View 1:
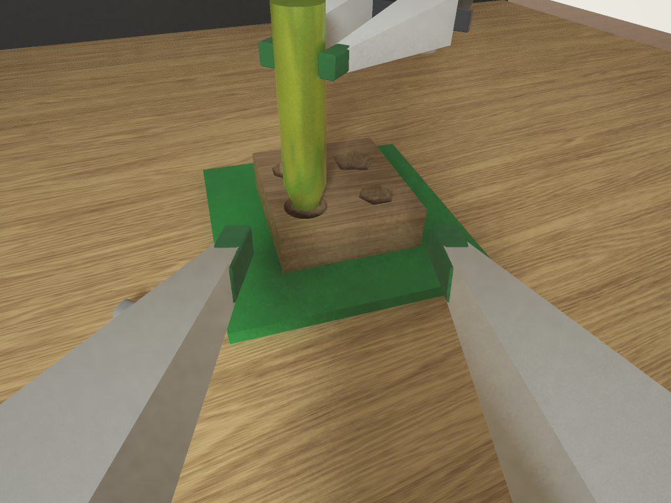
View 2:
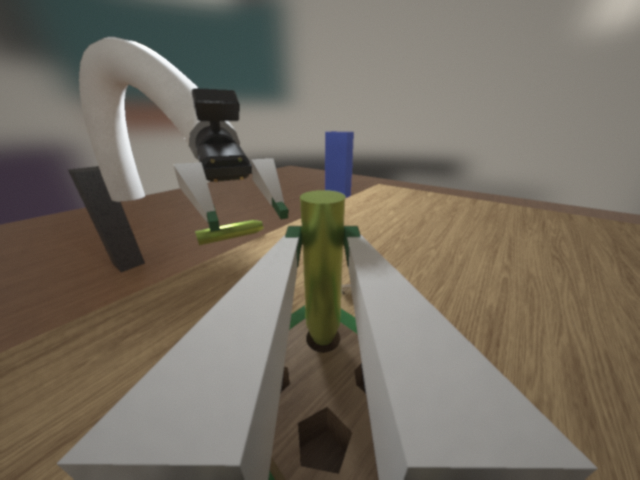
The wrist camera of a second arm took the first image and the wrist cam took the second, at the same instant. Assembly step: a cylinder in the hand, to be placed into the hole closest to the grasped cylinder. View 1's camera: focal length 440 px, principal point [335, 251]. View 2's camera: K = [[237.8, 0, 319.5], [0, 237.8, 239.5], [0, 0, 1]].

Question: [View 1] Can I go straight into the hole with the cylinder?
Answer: Yes. It's lined up and straight, so slide it straight in.

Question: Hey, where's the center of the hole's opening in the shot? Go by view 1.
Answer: [305, 205]

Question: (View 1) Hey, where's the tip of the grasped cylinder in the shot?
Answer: [305, 203]

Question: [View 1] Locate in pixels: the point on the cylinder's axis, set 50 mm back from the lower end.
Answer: [302, 127]

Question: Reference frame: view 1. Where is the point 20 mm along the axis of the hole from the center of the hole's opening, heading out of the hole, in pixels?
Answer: [304, 178]

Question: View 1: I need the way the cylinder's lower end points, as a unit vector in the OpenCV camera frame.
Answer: [-0.01, 0.76, 0.65]

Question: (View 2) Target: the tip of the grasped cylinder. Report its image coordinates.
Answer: [323, 336]

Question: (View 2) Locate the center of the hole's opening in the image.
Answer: [323, 337]

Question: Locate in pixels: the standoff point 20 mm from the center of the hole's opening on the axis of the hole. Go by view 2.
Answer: [323, 318]

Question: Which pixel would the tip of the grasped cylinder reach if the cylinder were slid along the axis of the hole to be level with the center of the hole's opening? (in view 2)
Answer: [323, 338]

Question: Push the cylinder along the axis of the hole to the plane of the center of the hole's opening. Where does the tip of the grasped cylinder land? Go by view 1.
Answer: [306, 205]

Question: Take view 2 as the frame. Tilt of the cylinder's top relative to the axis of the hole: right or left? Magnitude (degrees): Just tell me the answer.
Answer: 0°
